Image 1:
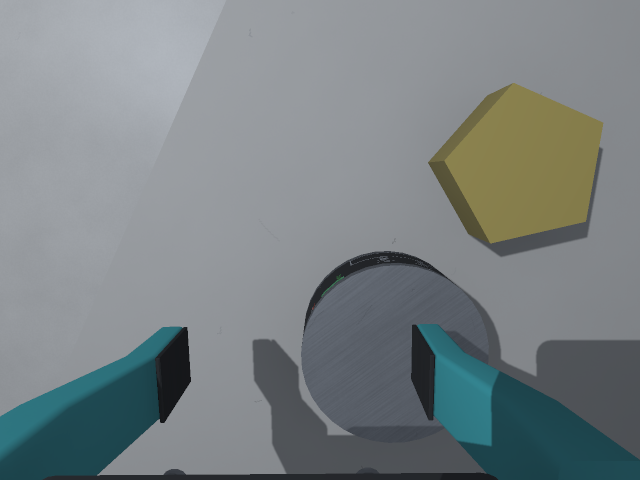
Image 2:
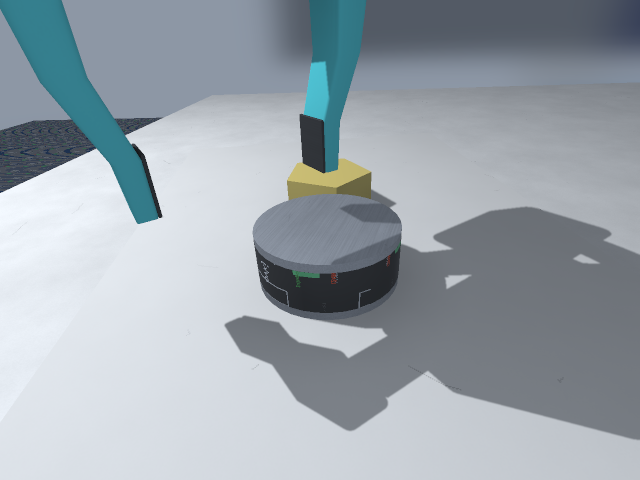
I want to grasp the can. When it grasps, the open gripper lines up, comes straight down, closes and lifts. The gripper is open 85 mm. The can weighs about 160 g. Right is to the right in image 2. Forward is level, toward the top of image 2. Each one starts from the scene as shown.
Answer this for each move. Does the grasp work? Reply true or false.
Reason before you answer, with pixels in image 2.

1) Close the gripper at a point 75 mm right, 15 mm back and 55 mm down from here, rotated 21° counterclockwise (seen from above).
Open fingertips: (347, 331) and (419, 249)
Their height above the table: 8 mm
Way in: clear.
The fingers overlap it by 27 mm from their tips.
They meet a corner or a slope.
That's too steep for friction to hold.
Answer: false

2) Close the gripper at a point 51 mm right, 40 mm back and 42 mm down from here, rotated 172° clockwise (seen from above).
Open fingertips: (274, 342) and (404, 260)
Their height above the table: 22 mm
Way in: a finger hits the can at (389, 233).
Answer: false
